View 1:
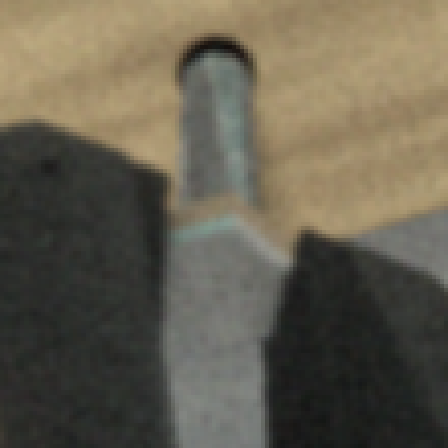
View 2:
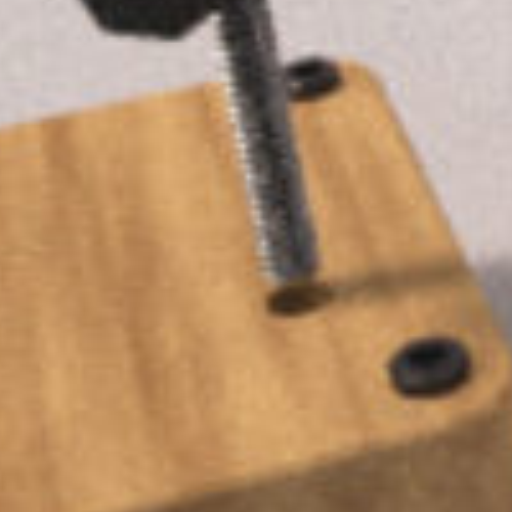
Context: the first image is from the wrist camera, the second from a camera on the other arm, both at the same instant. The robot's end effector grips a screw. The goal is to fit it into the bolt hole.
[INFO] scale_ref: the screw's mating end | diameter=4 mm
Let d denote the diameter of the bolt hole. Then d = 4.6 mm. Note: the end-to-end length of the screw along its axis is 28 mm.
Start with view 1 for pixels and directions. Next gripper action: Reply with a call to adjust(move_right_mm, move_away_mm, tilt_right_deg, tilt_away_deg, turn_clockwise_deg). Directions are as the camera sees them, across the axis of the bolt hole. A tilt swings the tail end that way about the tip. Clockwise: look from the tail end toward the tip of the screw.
adjust(0.0, 0.0, 0, 0, 0)
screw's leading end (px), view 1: (216, 87)
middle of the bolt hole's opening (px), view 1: (216, 75)
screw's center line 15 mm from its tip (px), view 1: (216, 185)
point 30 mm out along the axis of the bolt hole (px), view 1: (216, 287)
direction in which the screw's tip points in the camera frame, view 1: [0.00, -0.33, 0.94]
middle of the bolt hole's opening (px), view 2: (299, 298)
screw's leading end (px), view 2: (293, 270)
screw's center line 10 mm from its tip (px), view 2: (266, 142)
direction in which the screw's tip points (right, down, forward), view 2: [0.06, 0.88, 0.47]
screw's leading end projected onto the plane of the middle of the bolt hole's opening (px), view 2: (299, 298)
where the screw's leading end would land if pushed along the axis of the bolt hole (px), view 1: (216, 75)
